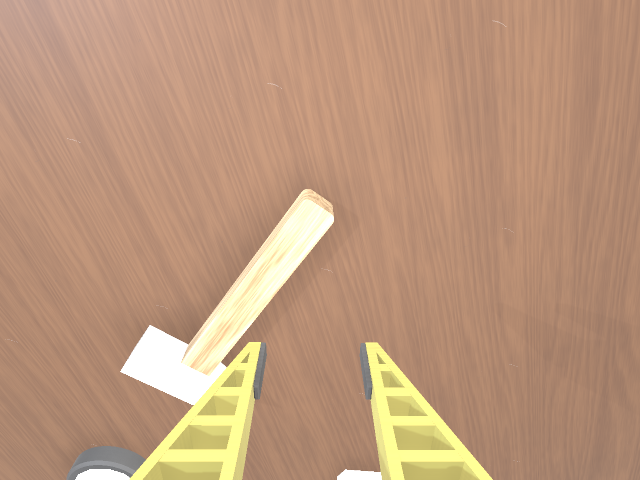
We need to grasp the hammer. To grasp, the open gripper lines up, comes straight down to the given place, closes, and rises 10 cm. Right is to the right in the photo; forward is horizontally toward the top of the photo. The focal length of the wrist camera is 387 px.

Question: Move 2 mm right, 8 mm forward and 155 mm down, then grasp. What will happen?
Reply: It slips out as the fingers close.

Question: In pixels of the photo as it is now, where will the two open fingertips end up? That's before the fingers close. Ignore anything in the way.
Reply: (292, 196) and (342, 196)

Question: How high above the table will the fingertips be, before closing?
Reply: 14 mm
